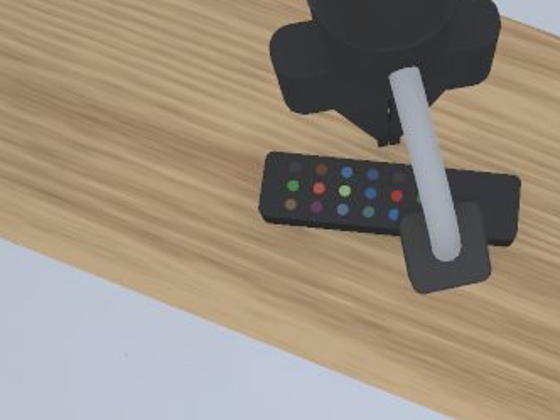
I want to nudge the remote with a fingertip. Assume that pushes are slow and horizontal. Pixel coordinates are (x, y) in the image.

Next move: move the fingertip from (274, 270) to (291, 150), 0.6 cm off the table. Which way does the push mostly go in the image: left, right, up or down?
up

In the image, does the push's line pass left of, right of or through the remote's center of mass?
Left of it

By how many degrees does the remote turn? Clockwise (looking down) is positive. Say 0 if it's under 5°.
30
